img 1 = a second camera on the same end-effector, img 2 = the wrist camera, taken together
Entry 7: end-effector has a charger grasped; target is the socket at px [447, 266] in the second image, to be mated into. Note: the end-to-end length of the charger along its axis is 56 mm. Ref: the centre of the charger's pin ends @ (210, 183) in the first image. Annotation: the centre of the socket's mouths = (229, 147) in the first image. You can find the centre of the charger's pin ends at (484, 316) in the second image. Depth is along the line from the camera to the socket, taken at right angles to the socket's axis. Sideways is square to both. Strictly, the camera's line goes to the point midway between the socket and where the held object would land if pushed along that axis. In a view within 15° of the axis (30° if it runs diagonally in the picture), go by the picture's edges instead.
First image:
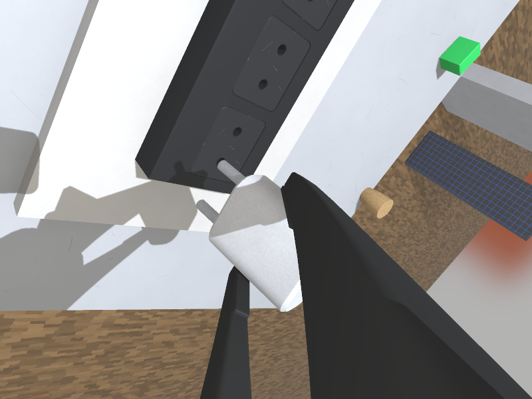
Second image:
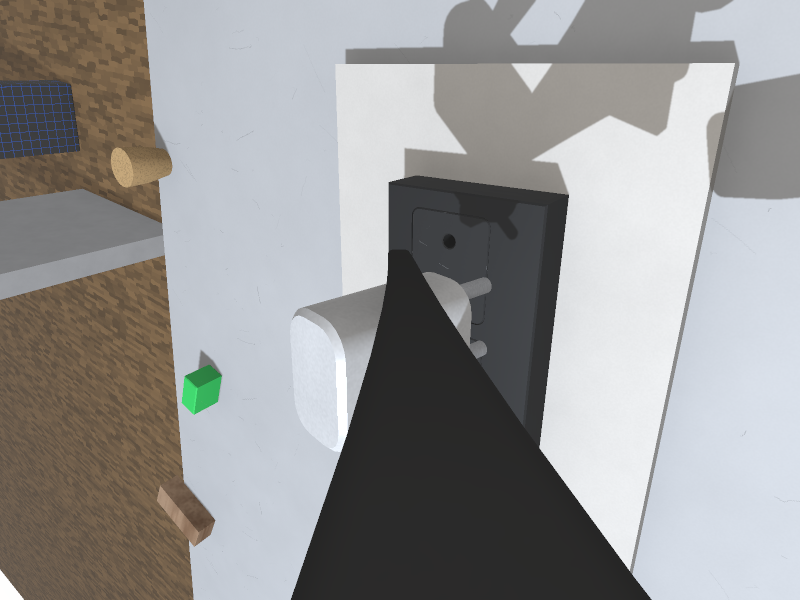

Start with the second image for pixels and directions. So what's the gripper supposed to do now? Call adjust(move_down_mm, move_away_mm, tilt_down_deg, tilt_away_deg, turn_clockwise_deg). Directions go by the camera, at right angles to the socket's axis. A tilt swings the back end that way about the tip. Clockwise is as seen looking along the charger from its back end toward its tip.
adjust(-19.8, 30.8, 9, -10, 0)

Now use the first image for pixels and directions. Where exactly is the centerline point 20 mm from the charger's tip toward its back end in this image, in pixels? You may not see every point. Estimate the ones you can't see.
(243, 213)

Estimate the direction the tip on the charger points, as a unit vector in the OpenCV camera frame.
[-0.70, -0.57, 0.42]

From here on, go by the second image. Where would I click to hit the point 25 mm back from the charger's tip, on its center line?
(418, 342)

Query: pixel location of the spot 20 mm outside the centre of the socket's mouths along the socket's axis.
(417, 281)

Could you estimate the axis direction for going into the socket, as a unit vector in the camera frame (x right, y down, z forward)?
[0.58, -0.29, 0.76]

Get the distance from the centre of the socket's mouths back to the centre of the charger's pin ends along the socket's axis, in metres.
0.0411

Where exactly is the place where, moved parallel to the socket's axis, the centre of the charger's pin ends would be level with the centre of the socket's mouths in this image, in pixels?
(541, 276)

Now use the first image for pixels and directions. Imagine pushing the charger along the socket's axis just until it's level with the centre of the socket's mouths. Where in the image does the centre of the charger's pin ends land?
(168, 136)
